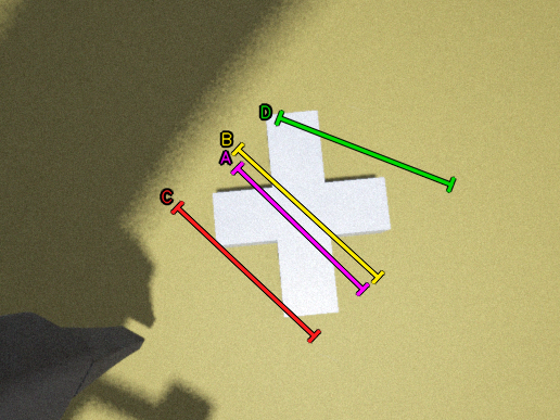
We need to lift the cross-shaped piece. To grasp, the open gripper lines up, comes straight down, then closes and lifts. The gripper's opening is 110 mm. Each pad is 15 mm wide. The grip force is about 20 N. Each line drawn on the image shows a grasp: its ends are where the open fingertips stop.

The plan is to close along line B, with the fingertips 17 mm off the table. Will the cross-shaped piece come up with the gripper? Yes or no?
Yes
